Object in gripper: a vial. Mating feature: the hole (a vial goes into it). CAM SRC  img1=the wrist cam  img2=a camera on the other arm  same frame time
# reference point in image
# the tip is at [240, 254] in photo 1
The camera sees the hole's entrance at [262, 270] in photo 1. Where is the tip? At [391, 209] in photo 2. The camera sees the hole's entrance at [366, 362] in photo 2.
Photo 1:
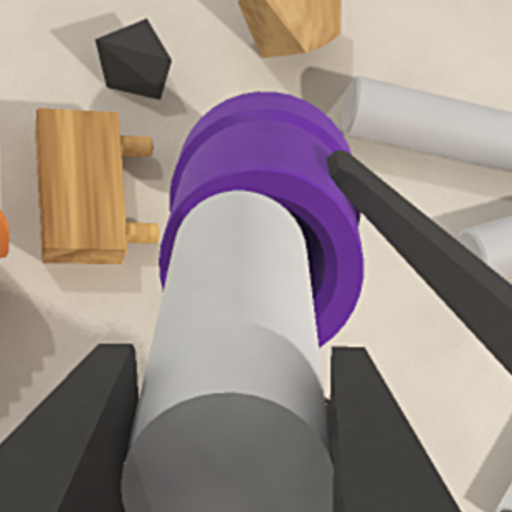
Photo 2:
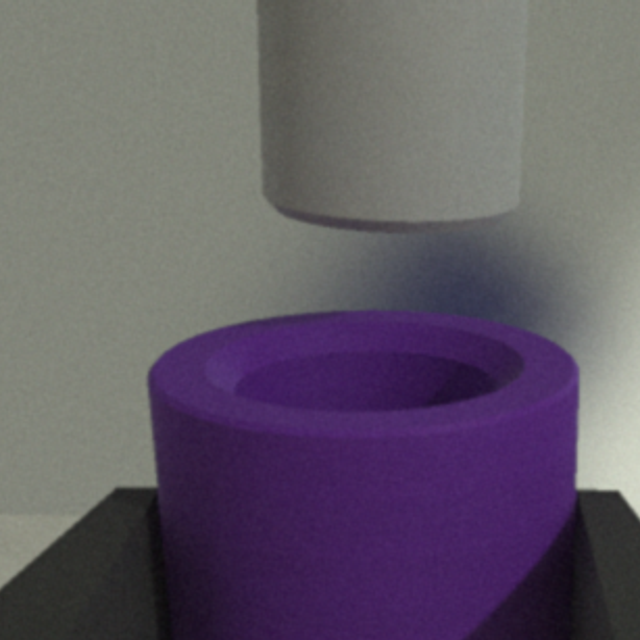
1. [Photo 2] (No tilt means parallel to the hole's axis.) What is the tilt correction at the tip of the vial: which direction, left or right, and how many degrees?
Right, 2°
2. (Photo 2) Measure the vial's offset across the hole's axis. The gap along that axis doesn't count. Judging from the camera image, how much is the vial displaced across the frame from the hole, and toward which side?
2.1 mm toward the right
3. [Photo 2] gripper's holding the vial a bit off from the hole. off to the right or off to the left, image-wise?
to the right
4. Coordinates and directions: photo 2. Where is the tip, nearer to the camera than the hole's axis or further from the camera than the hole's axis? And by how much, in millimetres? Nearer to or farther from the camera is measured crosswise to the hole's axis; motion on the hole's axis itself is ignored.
further, 5.8 mm
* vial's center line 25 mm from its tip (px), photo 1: [237, 312]
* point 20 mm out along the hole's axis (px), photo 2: [357, 72]
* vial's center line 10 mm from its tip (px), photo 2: [392, 66]
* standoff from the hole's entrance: 9.8 mm
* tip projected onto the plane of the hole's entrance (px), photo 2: [394, 340]
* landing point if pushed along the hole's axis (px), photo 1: [242, 234]
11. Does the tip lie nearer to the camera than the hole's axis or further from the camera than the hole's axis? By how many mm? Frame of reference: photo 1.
nearer, 5.3 mm
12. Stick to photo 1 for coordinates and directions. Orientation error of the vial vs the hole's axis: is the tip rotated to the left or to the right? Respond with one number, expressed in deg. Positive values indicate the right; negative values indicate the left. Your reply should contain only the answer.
-1
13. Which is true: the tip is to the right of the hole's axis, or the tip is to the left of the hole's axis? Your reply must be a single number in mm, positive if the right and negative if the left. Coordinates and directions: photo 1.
-3.3
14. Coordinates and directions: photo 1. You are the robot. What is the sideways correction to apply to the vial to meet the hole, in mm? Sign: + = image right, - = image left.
+3.3 mm
